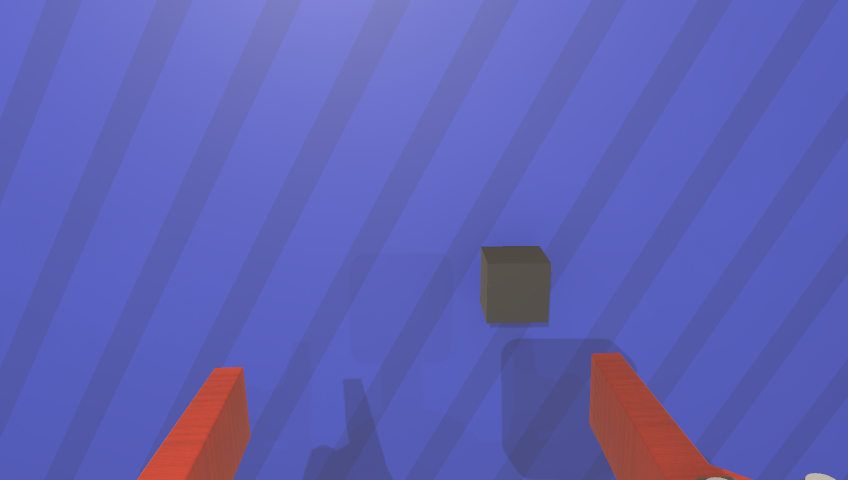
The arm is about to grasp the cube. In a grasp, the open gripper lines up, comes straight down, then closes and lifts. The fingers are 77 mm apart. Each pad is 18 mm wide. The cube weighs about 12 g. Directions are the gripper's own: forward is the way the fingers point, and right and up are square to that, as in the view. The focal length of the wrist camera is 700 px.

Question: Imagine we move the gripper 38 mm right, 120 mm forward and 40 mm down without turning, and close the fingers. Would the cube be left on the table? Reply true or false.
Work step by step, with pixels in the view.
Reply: Open fingertips: [416, 343] and [606, 336]
Their height above the table: 7 mm
Way in: clear.
Between the pads: nothing. They close 5 mm to the side of it.
Answer: true

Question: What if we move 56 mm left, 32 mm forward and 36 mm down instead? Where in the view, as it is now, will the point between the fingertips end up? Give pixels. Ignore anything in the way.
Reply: [221, 465]

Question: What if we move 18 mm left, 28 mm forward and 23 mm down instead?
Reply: [352, 428]

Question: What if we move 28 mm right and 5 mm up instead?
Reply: [541, 370]

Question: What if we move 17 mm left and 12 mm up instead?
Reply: [339, 350]

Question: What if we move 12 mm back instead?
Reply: [420, 422]

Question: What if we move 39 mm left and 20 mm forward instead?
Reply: [263, 364]
